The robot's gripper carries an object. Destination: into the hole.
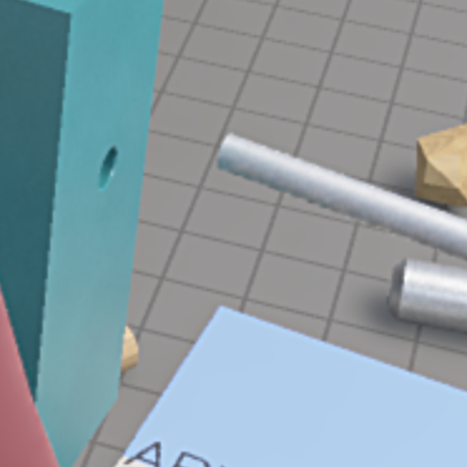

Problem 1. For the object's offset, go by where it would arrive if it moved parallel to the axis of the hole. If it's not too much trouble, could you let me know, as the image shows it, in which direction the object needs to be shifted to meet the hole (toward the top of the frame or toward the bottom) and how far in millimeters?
Toward the bottom of the frame, 6.8 mm
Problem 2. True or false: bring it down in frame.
True
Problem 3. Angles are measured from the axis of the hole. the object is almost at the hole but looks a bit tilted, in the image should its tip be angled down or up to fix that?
its tip should be angled down.
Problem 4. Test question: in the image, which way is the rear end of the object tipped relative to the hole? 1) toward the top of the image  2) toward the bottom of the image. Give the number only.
2
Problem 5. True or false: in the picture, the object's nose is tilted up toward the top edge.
True
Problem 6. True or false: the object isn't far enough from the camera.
False
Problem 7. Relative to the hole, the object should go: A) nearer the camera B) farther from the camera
A
